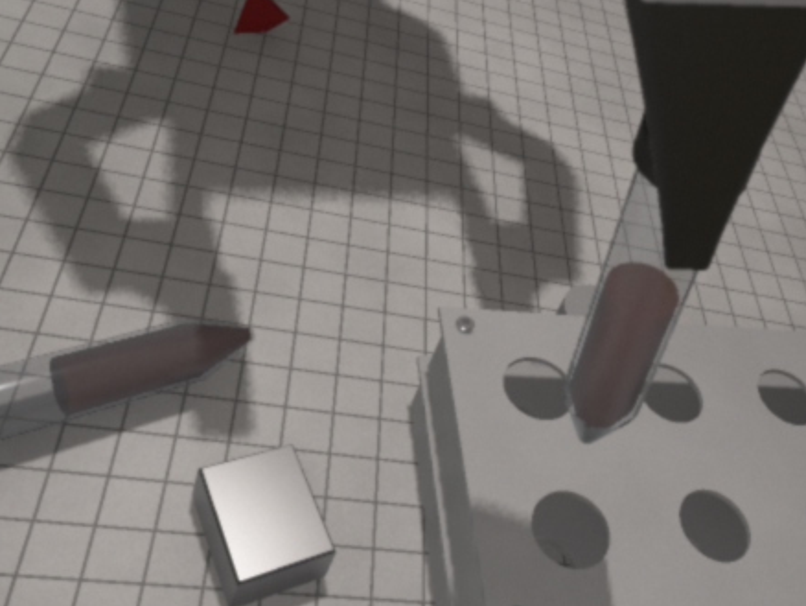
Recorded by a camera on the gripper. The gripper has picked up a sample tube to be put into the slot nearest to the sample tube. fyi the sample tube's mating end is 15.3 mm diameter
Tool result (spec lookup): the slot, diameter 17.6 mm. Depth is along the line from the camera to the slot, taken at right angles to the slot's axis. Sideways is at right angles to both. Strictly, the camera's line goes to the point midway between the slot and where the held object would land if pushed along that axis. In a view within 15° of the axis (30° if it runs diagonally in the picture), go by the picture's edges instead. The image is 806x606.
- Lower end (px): [586, 435]
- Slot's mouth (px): [571, 529]
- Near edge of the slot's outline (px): [551, 559]
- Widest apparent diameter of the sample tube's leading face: 19 px
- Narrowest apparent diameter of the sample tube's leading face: 16 px
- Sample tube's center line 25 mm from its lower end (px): [616, 357]
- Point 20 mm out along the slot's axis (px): [607, 477]
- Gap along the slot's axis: 22.4 mm
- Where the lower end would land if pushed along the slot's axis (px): [547, 495]
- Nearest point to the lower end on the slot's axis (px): [612, 470]

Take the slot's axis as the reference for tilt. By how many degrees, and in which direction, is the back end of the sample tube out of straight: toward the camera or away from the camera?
5°, toward the camera

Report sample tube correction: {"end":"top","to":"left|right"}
{"end":"top","to":"right"}

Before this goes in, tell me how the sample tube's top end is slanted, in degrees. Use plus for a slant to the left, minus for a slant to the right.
+7°

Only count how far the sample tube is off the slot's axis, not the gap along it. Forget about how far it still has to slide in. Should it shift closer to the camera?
Yes

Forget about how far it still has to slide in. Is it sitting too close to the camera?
No
